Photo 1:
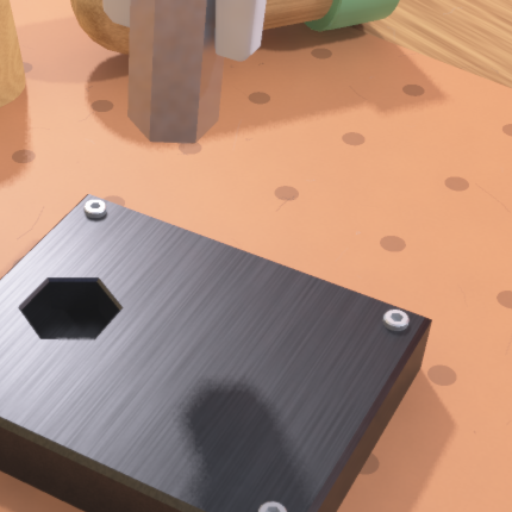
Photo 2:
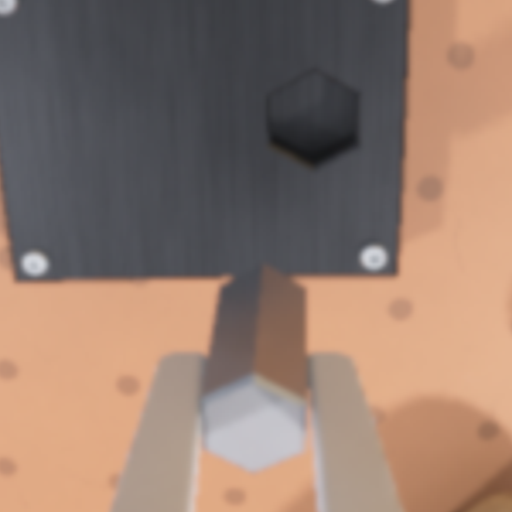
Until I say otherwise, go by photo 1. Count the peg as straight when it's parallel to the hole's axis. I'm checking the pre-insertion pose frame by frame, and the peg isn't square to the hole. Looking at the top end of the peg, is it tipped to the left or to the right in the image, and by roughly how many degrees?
To the right, about 2°

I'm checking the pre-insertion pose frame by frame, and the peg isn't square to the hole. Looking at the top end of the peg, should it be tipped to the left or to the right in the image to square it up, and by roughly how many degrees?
To the left, about 2°

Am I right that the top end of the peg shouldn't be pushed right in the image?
Yes

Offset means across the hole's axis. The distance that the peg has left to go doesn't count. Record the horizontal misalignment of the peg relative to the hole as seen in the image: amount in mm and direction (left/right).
20 mm right

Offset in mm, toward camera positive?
-13 mm

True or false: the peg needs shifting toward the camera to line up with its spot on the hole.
True
